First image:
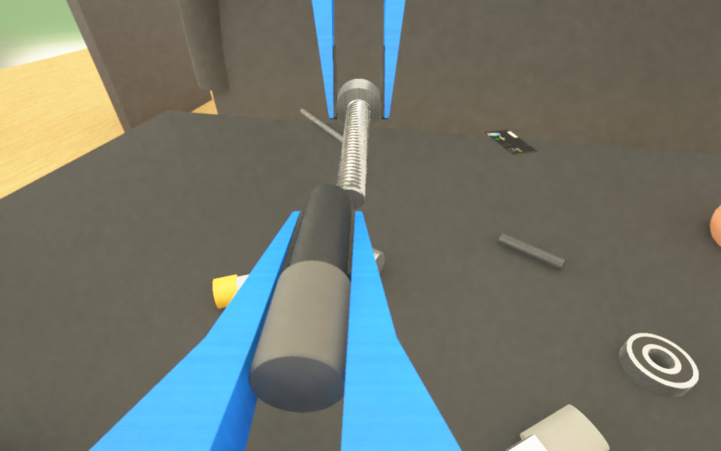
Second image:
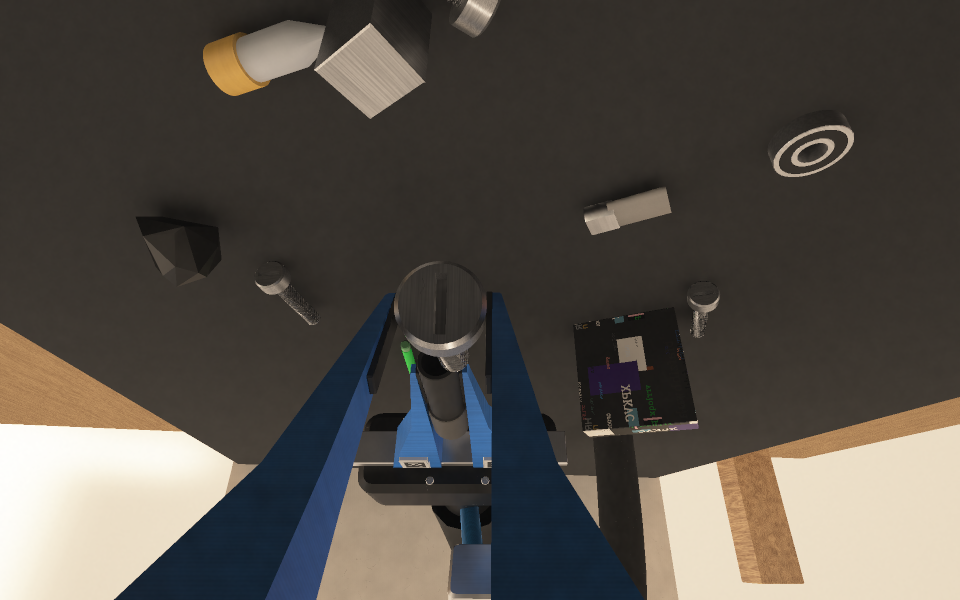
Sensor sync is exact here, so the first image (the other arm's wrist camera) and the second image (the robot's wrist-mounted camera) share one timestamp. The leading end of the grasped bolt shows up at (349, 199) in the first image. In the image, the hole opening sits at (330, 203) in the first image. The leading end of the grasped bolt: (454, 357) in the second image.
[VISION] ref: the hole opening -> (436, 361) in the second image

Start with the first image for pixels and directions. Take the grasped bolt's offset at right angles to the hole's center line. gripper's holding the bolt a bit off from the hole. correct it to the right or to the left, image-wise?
to the left

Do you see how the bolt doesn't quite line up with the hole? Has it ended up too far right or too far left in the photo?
It's ended up too far right.

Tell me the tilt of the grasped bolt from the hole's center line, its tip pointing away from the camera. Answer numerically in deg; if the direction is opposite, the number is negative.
+16.2

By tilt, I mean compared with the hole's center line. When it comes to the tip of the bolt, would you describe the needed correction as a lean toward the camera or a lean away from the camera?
Toward
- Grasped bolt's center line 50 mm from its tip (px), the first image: (357, 125)
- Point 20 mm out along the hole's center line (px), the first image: (334, 180)
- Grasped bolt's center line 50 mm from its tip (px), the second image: (446, 327)
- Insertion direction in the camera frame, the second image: [0.02, 0.54, 0.84]
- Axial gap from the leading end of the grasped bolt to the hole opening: 3.3 mm
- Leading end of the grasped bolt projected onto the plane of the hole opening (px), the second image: (455, 361)
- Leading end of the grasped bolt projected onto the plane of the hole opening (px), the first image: (349, 203)
